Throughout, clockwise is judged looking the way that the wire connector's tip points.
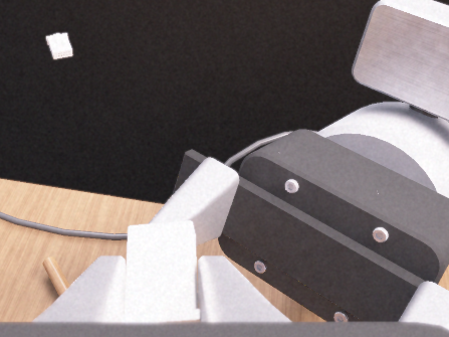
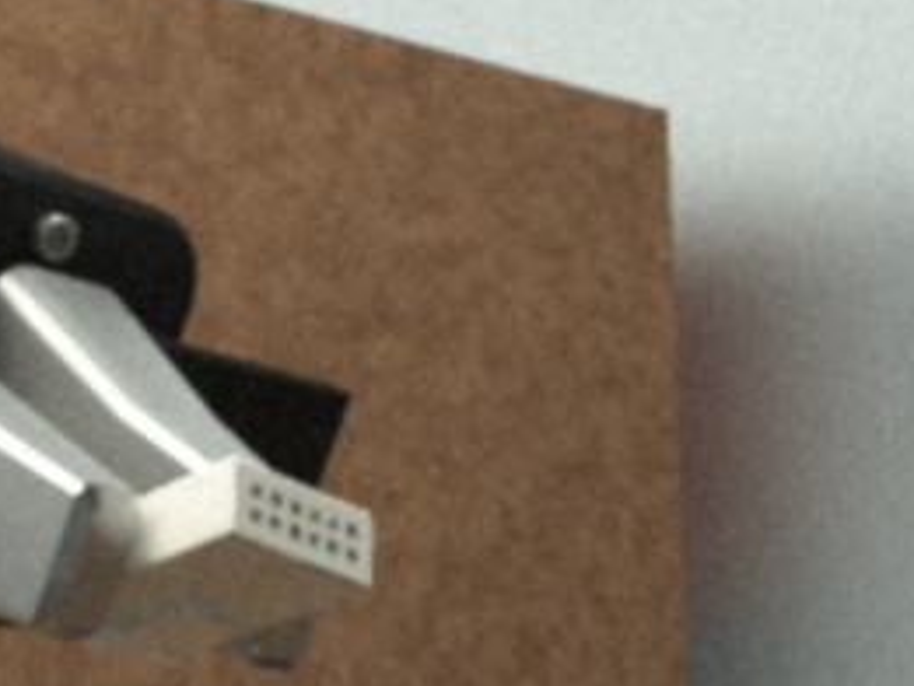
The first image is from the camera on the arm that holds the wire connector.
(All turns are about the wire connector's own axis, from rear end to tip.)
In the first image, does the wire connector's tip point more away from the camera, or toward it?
away
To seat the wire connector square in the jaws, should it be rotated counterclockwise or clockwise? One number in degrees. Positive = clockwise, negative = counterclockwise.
9
